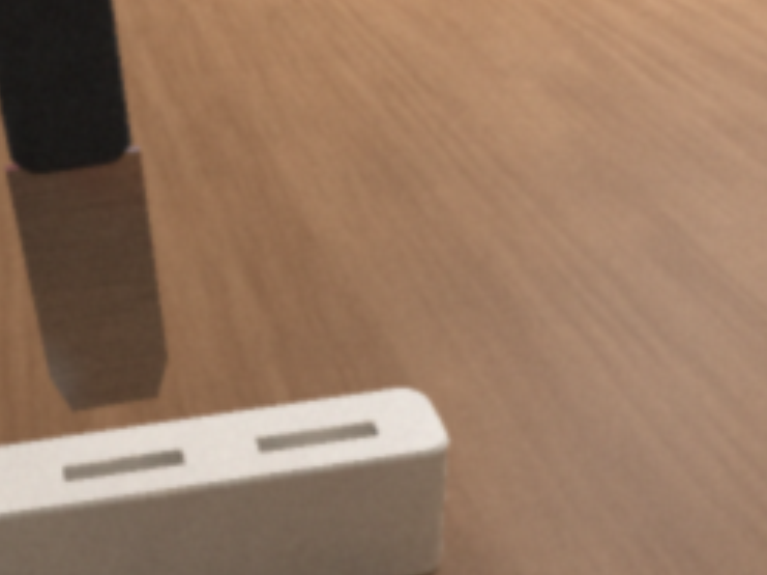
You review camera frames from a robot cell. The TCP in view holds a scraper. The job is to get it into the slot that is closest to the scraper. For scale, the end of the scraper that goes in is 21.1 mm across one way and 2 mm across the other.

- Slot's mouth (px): [123, 465]
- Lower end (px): [115, 403]
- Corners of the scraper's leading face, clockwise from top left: [72, 408], [157, 394], [158, 397], [72, 411]
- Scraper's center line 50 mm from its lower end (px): [67, 126]
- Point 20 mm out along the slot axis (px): [108, 378]
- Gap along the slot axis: 19.8 mm
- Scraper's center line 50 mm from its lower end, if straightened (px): [68, 126]
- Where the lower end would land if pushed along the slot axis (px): [129, 489]
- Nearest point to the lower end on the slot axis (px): [108, 379]
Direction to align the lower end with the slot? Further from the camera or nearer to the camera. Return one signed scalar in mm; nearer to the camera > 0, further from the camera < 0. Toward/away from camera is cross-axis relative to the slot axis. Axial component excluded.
-8.5
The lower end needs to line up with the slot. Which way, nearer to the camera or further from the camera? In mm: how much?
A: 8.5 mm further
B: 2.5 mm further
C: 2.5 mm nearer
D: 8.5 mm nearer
A
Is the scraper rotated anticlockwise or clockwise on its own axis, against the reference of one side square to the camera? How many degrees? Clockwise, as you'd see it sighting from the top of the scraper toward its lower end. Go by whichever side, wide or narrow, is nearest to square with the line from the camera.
Anticlockwise, 0.2°
